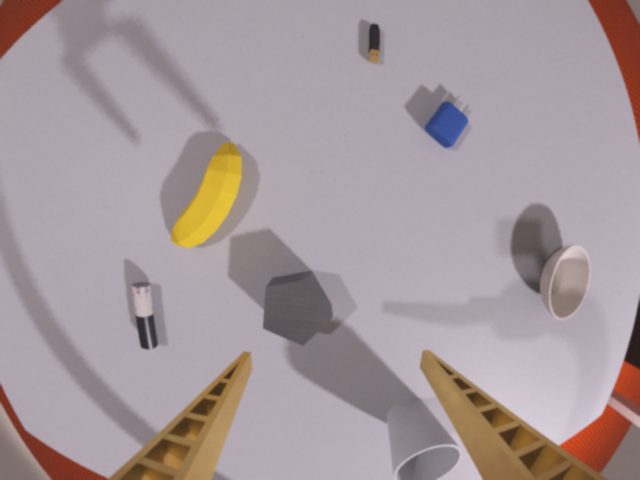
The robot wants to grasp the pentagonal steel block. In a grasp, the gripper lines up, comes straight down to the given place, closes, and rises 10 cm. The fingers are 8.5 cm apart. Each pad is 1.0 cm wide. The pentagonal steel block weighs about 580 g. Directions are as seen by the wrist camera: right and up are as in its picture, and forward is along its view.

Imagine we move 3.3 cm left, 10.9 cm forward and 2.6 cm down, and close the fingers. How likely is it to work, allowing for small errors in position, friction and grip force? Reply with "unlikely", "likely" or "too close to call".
unlikely

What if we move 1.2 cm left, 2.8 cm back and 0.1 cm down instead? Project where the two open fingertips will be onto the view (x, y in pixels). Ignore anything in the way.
[208, 386] and [416, 390]

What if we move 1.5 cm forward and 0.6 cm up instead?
[257, 339] and [412, 338]
